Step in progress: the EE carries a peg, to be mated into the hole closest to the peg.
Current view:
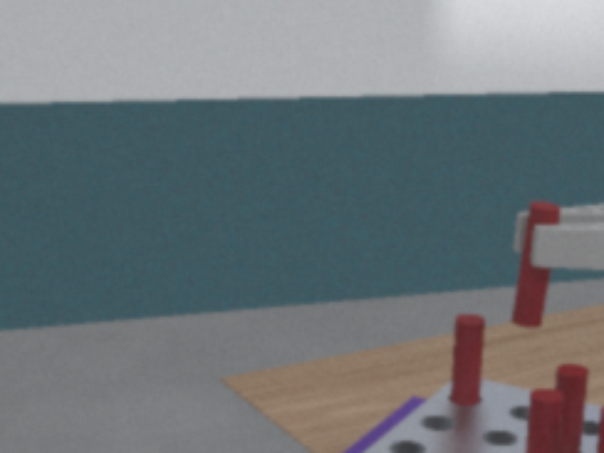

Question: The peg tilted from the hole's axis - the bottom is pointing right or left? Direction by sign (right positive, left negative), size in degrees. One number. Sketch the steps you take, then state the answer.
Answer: Bottom at [526, 322]
30 mm back along its center line: [539, 242]
If it were straight, that would be at [532, 242]
The difference has a component of 6.8 px right
At about 2.86 px/mm, that's 6.8 / 2.86 = 2.4 mm
Its top leans asin(2.4 / 30) = 5° that way, so its bottom points left
Answer: -5

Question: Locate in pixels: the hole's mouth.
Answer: [525, 413]

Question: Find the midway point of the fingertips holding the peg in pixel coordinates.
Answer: [526, 239]

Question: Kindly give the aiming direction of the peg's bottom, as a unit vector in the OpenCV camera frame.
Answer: [-0.17, 0.90, 0.39]

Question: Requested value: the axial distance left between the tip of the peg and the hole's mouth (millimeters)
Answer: 34.9 mm

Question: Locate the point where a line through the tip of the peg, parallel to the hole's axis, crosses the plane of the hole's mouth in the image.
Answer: [519, 410]

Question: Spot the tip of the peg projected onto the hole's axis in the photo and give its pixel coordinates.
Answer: [533, 324]
